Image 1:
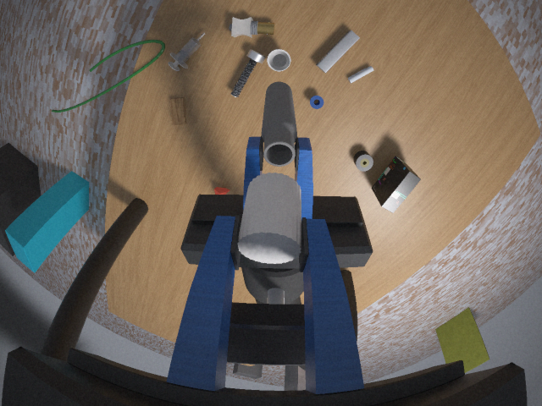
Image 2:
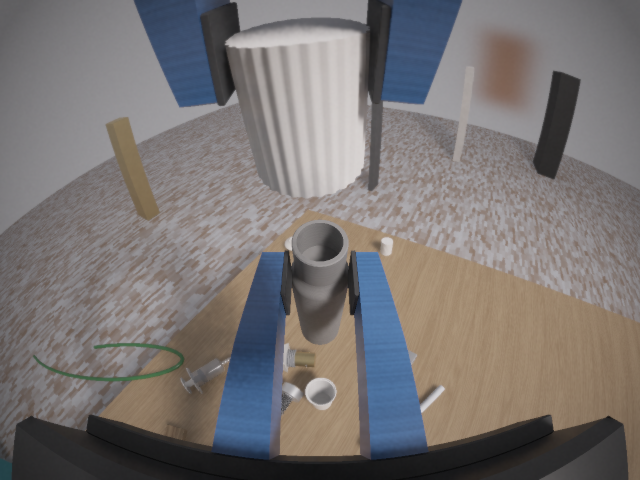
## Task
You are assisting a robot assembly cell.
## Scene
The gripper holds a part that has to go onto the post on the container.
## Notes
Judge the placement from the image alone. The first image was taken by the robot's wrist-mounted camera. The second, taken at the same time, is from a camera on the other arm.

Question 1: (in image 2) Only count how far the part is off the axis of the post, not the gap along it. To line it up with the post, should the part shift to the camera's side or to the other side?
the camera's side

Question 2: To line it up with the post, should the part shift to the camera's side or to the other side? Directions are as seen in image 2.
the camera's side

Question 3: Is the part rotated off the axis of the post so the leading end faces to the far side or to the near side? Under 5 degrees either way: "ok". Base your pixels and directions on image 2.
ok

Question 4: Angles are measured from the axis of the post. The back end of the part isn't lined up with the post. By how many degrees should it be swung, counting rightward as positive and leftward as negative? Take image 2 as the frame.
+3°
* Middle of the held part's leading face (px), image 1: (274, 192)
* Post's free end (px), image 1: (279, 154)
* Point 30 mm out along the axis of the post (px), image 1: (279, 197)
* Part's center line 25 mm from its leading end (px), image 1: (269, 242)
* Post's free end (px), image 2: (320, 241)
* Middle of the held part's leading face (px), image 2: (310, 159)
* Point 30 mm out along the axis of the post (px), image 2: (320, 158)
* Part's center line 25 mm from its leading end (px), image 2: (298, 46)
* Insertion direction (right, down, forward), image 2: [0.00, 0.57, 0.82]
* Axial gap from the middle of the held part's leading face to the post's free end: 28.4 mm
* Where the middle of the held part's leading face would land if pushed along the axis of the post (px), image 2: (312, 236)
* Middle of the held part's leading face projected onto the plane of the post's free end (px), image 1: (275, 152)

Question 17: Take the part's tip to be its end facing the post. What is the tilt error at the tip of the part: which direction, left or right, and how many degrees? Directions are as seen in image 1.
Right, 3°

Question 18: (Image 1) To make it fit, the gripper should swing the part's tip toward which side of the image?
Left

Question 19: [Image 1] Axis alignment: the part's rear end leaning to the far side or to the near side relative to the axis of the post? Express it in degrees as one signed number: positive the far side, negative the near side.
0
